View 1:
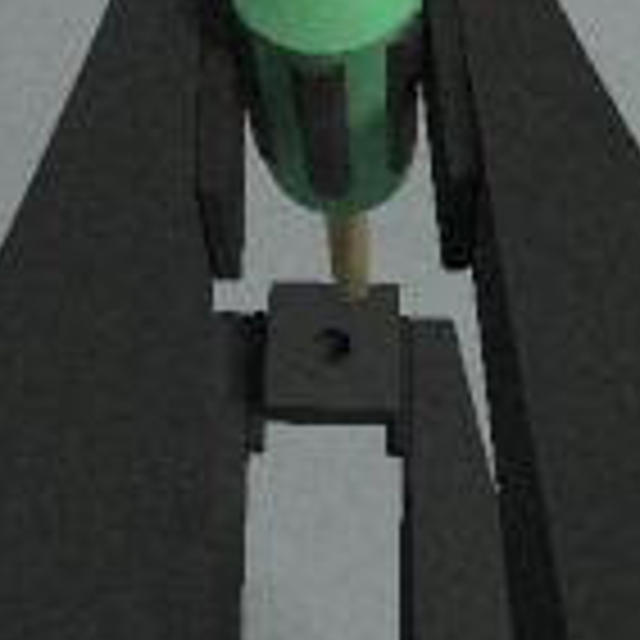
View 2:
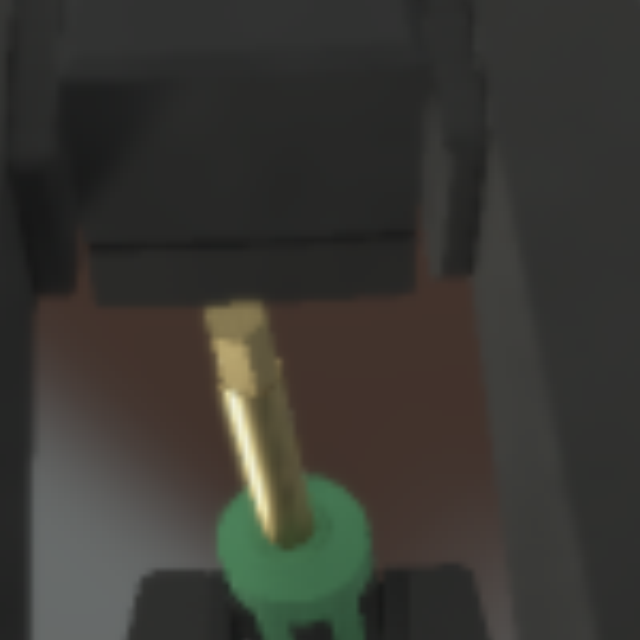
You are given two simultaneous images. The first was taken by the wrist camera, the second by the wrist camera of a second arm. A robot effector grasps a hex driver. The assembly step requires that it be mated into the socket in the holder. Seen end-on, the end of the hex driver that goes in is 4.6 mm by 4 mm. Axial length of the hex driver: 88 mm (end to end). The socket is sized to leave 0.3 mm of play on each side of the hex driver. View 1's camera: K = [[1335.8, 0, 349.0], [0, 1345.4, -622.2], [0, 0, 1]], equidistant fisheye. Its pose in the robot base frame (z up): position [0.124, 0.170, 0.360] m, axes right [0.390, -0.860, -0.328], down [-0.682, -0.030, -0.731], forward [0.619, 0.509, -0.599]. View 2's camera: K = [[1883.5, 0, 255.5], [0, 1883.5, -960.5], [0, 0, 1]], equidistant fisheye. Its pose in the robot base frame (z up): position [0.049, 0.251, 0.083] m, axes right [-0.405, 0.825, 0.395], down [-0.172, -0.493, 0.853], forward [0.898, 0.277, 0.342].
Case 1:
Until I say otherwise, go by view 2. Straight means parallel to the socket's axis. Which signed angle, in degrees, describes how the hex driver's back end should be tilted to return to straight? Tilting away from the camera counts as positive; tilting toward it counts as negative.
-3.0°
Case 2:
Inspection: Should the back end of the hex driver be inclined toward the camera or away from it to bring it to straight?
The back end should be inclined 3.0° toward the camera.
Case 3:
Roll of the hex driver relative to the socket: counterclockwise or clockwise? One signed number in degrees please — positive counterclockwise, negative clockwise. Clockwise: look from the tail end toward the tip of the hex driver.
-12.2
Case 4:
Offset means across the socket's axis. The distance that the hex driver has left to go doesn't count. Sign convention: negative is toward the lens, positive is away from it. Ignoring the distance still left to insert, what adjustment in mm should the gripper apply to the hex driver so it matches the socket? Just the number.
-4
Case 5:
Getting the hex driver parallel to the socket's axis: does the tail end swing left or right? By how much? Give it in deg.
Left, 4.2 degrees
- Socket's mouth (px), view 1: (333, 344)
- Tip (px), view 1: (352, 284)
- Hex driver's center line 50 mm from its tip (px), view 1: (340, 145)
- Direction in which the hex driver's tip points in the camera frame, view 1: [0.02, 0.81, 0.59]
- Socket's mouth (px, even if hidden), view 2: (248, 176)
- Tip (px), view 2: (236, 316)
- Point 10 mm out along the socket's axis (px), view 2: (252, 259)
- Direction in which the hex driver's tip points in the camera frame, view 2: [-0.09, -0.91, -0.41]
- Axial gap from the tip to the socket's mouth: 25 mm
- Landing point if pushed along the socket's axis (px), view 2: (223, 127)
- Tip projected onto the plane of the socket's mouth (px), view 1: (343, 319)
